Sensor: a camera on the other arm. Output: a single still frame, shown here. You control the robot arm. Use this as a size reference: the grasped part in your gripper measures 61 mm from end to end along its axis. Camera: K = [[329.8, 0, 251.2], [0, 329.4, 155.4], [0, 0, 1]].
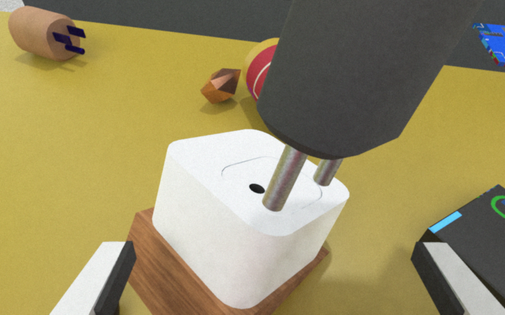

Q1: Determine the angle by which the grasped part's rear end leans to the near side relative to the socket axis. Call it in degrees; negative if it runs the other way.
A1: 2
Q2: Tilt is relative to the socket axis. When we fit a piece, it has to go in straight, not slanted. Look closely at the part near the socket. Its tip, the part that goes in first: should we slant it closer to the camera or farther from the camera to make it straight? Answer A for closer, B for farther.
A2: A
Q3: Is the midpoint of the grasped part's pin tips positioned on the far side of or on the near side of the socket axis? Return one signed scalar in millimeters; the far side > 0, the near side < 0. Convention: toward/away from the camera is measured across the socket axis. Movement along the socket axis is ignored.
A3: -39.5
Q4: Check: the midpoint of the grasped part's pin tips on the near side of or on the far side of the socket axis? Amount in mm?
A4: 39.5 mm to the near side
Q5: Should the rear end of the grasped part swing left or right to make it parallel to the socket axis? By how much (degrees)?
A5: 1° left
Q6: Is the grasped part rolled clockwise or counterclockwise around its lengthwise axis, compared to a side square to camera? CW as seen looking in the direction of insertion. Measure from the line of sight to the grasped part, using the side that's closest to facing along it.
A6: Clockwise
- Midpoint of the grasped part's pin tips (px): (298, 192)
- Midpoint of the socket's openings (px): (274, 182)
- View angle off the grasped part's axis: 59°
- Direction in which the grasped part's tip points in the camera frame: [-0.31, 0.82, 0.48]
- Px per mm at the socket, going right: 2.8
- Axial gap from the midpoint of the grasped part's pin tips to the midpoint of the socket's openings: 22.4 mm
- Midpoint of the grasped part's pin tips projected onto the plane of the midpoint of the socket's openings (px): (264, 264)
